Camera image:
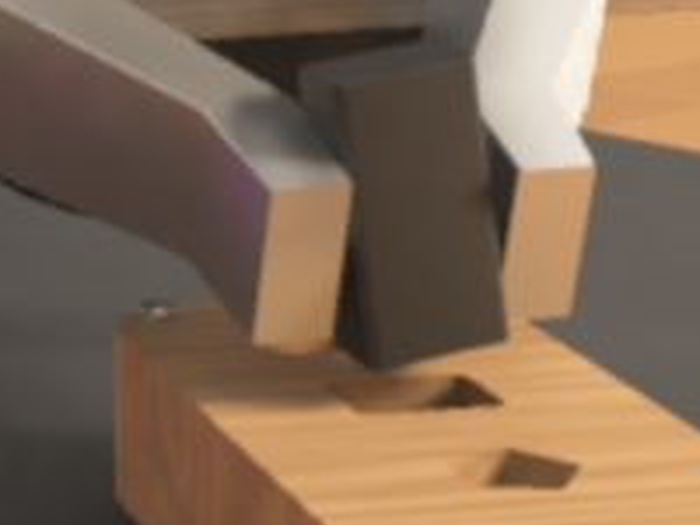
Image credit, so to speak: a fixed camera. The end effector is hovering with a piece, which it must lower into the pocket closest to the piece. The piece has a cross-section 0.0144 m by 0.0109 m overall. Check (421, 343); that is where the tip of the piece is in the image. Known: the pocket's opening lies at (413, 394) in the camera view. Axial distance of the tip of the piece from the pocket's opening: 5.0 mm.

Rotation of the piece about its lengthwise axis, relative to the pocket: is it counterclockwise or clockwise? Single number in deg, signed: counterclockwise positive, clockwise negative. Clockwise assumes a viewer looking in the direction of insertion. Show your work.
Across its lower end, its midline runs from (351, 359) to (490, 326)
Matched to the pocket, that would run from (351, 359) to (491, 326)
So it's rolled about 1° counterclockwise
Answer: +1

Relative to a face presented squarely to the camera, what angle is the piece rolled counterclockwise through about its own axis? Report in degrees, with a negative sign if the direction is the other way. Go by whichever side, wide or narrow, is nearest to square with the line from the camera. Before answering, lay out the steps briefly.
Across its lower end, its midline runs from (351, 359) to (490, 326)
Square to the camera, that would run from (346, 352) to (497, 333)
So it's rolled about 20° counterclockwise
Answer: +20

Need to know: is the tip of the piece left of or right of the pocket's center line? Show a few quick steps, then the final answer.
Lower end at (421, 343), pocket at (413, 394)
Gap along the axis ≈ 5.0 mm
Pushed straight in, it lands at (420, 393)
Its miss has a component of 6.5 px right
Scale that way ≈ 10.48 px/mm
Offset = 6.5 / 10.48 = 0.6 mm
Answer: Right

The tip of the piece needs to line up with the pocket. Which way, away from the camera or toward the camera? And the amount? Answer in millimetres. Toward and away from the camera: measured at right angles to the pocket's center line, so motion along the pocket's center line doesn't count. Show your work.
Lower end at (421, 343), pocket at (413, 394)
Gap along the axis ≈ 5.0 mm
Pushed straight in, it lands at (420, 393)
Its miss has a component of 1.5 px away from the camera
Scale that way ≈ 2.88 px/mm
Offset = 1.5 / 2.88 = 0.5 mm
Answer: Toward, 0.5 mm

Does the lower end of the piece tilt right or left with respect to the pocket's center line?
Right
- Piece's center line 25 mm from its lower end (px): (388, 90)
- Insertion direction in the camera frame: [-0.02, 0.99, 0.14]
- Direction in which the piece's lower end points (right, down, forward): [0.14, 0.97, 0.18]
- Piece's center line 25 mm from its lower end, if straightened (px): (429, 85)
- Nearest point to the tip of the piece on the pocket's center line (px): (415, 344)
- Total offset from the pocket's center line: 0.8 mm
